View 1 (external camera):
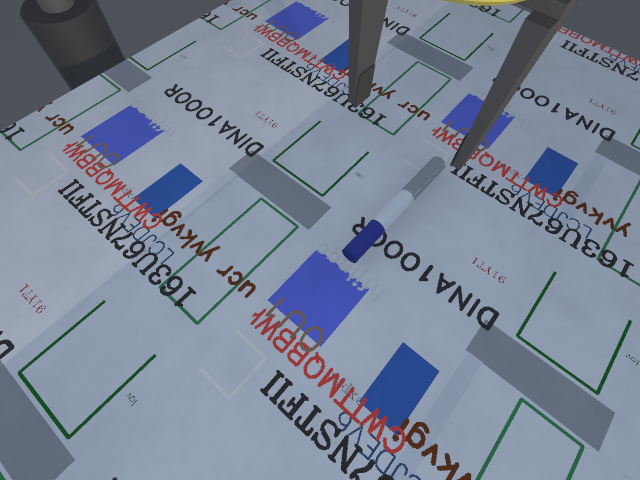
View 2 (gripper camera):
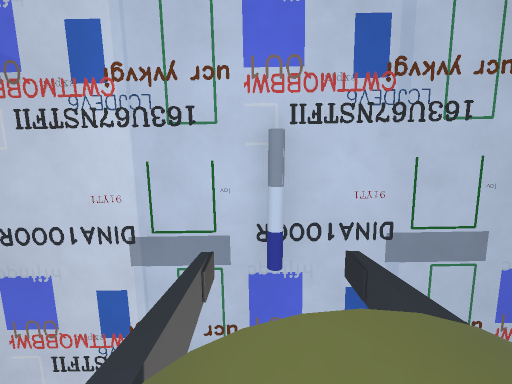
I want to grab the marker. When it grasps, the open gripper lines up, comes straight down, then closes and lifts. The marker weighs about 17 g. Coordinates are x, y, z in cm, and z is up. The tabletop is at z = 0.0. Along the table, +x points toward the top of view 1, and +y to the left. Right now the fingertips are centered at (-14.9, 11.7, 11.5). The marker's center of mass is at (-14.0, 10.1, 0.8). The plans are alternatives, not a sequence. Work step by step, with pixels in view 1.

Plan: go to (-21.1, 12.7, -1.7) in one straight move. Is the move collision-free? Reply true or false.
Path of the gripper's tip: (407, 128) to (370, 286)
Height above the table: 11.5 cm to -1.7 cm
After 12.7 cm, a finger hits the table at (415, 292).
Answer: false

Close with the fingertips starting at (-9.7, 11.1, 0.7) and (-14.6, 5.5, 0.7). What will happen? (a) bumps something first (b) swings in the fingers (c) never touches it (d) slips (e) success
Open fingertips: (382, 170) and (446, 213)
Their height above the table: 0.7 cm
Way in: clear.
The fingers overlap it by 0.9 cm from their tips.
Width at the pads: 1.5 cm
Once gripped, the pads press on it head-on.
Weight: about 17 g
Center of mass: (396, 206), 2.6 cm horizontally from the middle of where it's gripped
The pads can hold that.
Answer: e

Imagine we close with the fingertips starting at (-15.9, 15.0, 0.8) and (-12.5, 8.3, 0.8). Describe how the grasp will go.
Open fingertips: (344, 223) and (413, 193)
Their height above the table: 0.8 cm
Way in: a finger hits the marker at (414, 185).
Answer: A finger hits the marker on the way in.

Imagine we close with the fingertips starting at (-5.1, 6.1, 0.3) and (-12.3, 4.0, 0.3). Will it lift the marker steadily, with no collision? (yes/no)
Open fingertips: (425, 138) and (456, 194)
Their height above the table: 0.3 cm
Way in: clear.
The fingers overlap it by 1.3 cm from their tips.
They meet a corner or a slope.
That's too steep for friction to hold.
Answer: no

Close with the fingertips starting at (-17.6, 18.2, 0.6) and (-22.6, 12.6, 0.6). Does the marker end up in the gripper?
Open fingertips: (309, 240) and (377, 294)
Their height above the table: 0.6 cm
Way in: clear.
Between the pads: nothing. They close 0.3 cm to the side of it.
Answer: No.

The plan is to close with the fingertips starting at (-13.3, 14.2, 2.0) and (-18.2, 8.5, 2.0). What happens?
Open fingertips: (354, 191) and (423, 239)
Their height above the table: 2.0 cm
Way in: clear.
Between the pads: nothing. They close 0.4 cm short of it.
Answer: The fingers miss it, and close on air.
